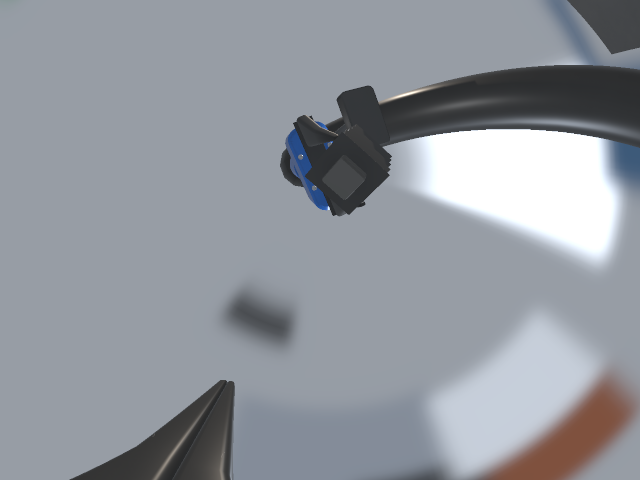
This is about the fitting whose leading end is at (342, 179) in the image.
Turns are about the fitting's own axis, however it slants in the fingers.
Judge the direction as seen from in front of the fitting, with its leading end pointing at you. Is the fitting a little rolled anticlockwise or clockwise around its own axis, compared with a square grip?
anticlockwise

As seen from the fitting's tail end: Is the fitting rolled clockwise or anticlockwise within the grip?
clockwise
